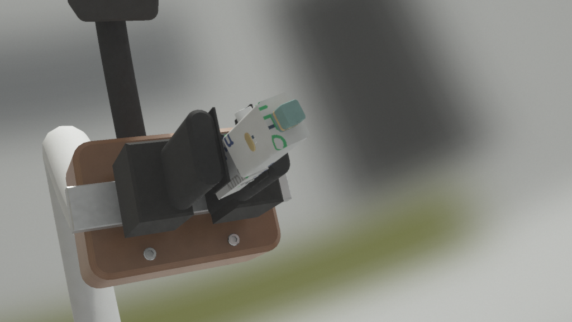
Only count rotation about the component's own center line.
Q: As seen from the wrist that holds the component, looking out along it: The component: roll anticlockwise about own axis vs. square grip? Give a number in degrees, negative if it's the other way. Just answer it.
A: -16
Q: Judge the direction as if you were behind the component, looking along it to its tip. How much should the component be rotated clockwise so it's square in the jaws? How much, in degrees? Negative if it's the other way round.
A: -16
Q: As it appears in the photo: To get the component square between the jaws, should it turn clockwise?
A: yes
